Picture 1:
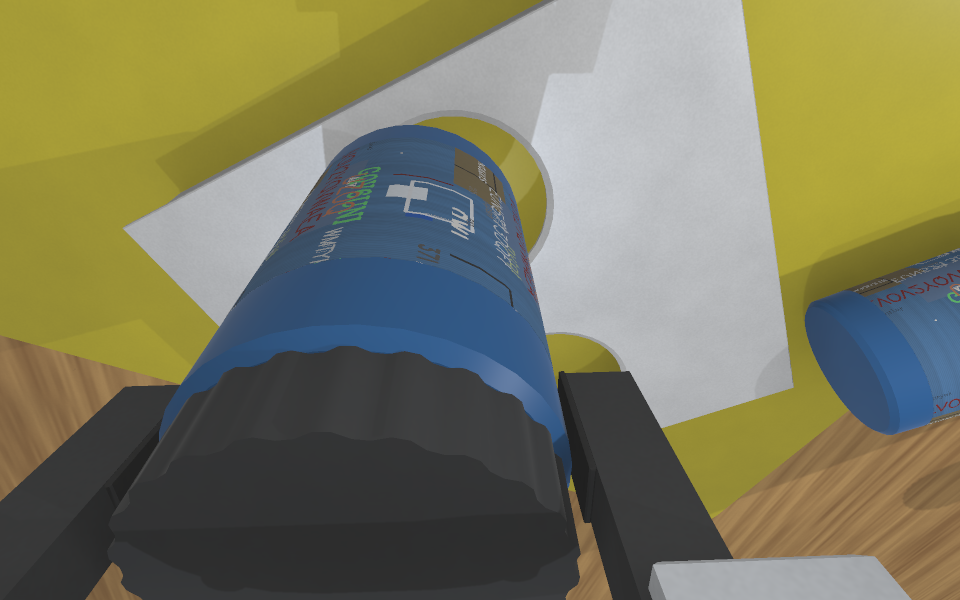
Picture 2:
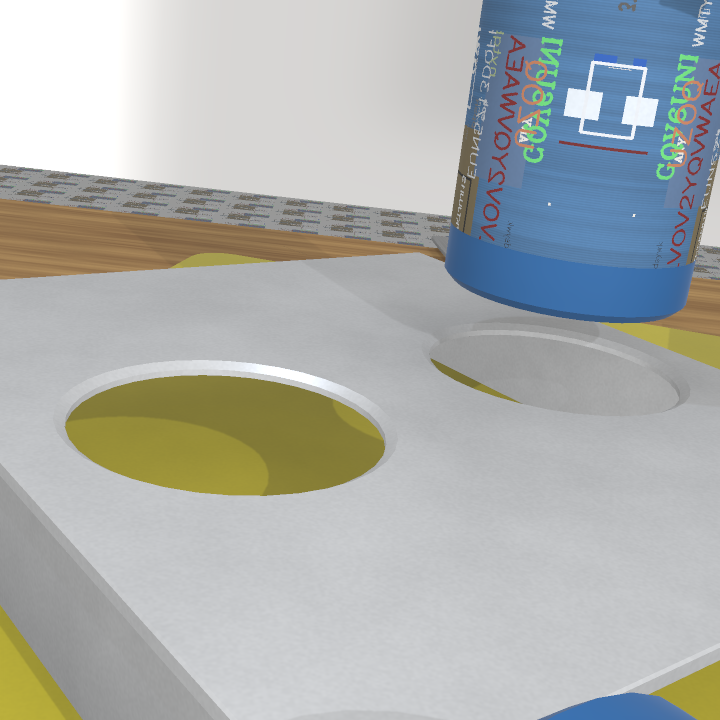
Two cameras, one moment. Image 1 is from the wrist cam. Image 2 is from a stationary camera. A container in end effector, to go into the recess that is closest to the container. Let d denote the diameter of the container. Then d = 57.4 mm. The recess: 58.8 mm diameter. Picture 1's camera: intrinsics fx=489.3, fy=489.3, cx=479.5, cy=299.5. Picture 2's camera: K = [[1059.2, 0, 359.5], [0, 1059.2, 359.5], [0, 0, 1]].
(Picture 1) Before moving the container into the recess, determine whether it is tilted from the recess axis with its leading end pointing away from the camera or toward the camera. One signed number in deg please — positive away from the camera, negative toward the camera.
0

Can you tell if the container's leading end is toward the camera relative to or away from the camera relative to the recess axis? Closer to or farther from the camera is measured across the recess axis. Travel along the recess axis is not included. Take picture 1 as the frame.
Toward

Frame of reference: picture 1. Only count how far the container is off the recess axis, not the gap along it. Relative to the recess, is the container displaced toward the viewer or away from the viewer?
Toward the viewer
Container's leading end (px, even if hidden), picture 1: [418, 225]
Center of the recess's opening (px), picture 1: [455, 213]
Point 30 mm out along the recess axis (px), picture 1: [453, 260]
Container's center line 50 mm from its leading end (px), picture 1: [399, 335]
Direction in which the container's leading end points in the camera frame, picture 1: [-0.03, -0.57, 0.82]
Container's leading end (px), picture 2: [561, 288]
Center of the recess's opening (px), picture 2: [553, 364]
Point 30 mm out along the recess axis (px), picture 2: [576, 239]
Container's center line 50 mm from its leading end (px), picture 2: [601, 74]
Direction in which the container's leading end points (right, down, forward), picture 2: [-0.11, 0.94, 0.32]
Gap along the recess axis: 15.7 mm
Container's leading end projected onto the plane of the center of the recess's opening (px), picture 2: [550, 350]
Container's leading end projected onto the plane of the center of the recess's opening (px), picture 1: [422, 203]

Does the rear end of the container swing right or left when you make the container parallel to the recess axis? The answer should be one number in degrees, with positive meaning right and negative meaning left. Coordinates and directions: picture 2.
0
